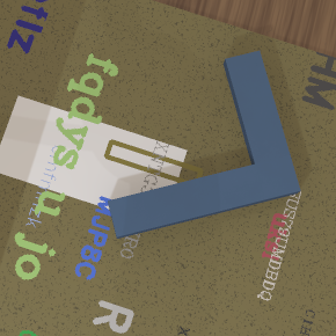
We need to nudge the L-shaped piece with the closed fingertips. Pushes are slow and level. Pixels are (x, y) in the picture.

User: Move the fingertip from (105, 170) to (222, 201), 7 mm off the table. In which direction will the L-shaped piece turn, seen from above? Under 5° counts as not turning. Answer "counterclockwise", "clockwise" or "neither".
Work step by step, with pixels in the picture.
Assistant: In the picture, it goes mostly right.
The center of mass is at (223, 163).
The push's line passes below the center of mass.
Pushing right, below the center of mass, turns it counterclockwise.
Answer: counterclockwise
